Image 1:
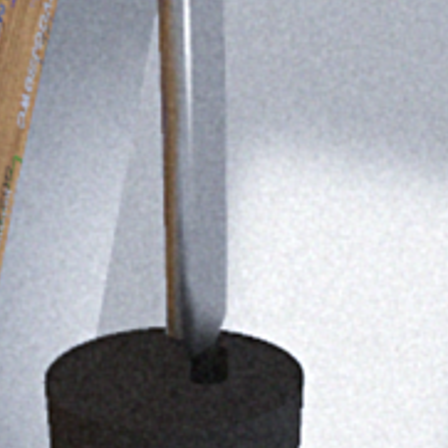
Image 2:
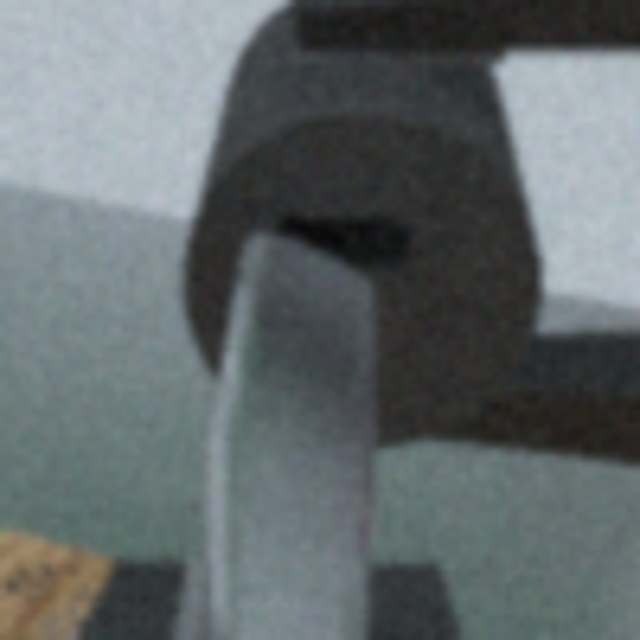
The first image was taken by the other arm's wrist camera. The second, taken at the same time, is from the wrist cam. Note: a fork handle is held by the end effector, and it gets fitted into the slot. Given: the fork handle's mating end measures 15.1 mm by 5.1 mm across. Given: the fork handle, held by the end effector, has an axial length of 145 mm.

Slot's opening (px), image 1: (208, 363)
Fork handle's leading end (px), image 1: (198, 346)
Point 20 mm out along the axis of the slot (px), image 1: (208, 239)
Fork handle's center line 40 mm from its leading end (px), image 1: (194, 93)
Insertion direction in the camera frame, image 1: [0.03, 0.95, 0.30]
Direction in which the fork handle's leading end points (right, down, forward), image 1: [0.03, 0.95, 0.30]
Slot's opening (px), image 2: (338, 243)
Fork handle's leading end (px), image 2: (308, 262)
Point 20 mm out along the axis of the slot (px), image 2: (335, 312)
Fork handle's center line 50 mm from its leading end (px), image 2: (293, 470)
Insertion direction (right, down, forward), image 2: [0.09, -0.29, 0.95]
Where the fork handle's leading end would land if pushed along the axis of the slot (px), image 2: (309, 257)
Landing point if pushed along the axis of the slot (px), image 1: (198, 355)

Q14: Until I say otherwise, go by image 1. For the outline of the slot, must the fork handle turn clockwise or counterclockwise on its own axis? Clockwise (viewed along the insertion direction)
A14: Counterclockwise

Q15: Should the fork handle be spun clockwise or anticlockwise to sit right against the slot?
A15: anticlockwise

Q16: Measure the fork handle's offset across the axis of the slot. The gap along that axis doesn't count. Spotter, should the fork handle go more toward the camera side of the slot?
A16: Yes

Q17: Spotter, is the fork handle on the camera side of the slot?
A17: No

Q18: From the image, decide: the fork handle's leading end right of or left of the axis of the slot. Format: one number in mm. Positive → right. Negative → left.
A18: -1.7

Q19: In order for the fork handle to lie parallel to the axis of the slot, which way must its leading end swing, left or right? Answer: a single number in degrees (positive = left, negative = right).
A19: 0
